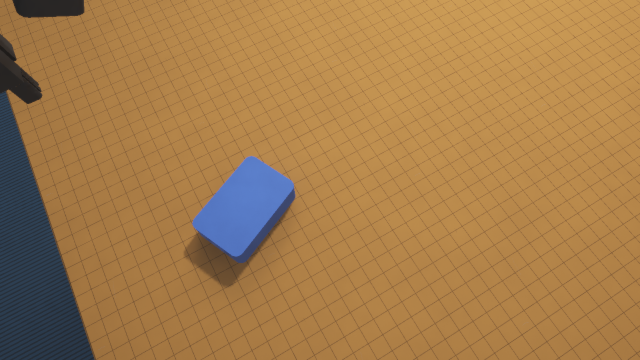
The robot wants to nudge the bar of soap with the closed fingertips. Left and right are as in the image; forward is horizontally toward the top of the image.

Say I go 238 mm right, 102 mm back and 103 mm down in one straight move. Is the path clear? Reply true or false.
false
